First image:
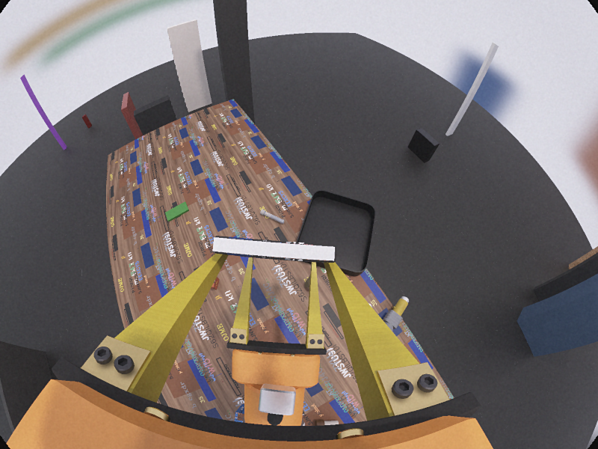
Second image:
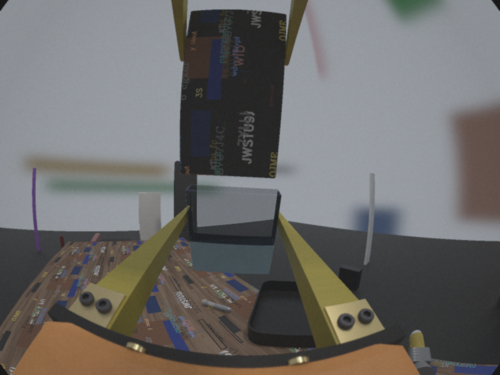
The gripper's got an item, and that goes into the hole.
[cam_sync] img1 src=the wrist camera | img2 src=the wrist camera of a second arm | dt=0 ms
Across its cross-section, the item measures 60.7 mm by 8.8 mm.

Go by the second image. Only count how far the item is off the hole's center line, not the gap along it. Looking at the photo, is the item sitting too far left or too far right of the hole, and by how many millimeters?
Too far left, 4 mm
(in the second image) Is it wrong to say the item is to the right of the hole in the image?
Yes
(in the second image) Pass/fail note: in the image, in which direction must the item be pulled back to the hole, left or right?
Right
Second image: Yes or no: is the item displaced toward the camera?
Yes
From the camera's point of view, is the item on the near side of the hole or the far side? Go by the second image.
The near side.
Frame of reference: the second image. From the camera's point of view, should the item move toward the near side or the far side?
Toward the far side.
